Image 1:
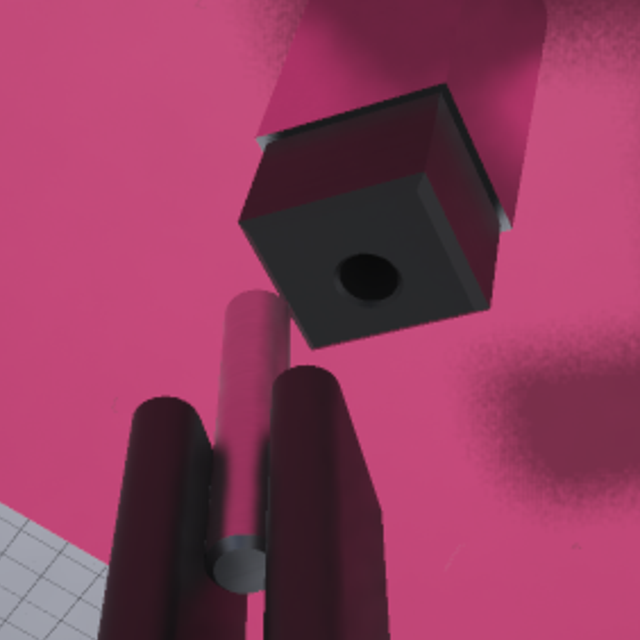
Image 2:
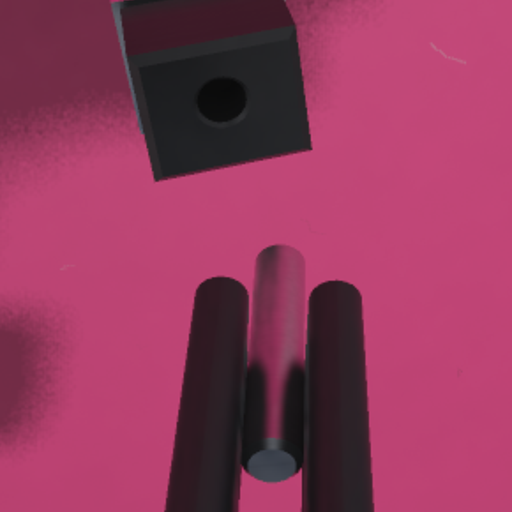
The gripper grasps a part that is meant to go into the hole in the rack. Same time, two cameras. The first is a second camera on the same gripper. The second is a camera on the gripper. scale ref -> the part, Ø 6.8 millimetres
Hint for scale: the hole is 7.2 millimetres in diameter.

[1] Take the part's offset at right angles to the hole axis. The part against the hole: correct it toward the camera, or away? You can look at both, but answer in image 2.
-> toward the camera

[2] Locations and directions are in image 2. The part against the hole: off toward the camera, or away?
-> away

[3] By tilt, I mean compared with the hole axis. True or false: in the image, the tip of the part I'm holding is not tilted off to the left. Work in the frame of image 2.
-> True

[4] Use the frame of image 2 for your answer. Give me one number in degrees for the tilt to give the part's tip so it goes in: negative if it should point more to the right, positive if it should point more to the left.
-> +11.5°

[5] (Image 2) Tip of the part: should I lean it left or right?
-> Left.

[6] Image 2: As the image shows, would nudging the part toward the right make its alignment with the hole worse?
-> Yes
